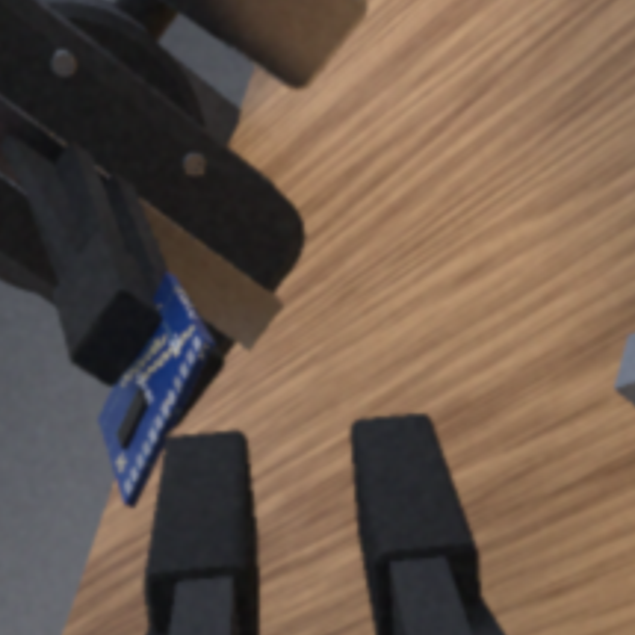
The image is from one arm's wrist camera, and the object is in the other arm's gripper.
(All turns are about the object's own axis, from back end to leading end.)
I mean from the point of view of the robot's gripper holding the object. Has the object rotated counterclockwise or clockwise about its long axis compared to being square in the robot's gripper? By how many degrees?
clockwise, 11.4 deg
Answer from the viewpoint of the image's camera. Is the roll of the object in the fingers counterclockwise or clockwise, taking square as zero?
counterclockwise
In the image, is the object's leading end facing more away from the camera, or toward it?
toward
